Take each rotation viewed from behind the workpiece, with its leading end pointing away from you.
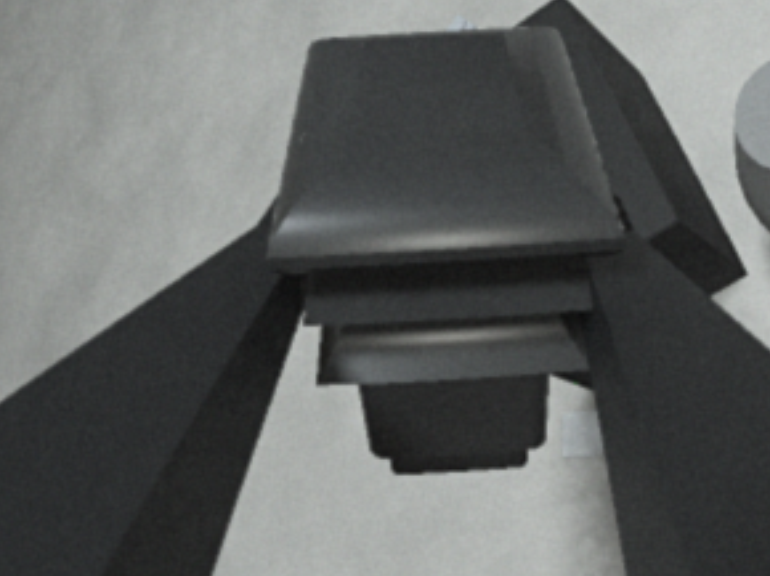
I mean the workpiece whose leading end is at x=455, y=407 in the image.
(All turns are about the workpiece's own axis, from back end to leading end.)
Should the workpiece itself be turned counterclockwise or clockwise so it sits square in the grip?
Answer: clockwise
